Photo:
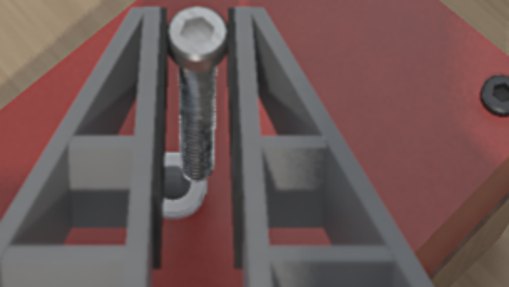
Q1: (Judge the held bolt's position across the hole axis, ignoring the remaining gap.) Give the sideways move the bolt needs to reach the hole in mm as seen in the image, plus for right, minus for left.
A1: -2.9 mm
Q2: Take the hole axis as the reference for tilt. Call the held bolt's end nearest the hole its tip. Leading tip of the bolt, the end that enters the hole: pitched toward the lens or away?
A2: Toward the lens
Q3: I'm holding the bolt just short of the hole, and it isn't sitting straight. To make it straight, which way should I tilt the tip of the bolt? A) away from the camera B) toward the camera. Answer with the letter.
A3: A
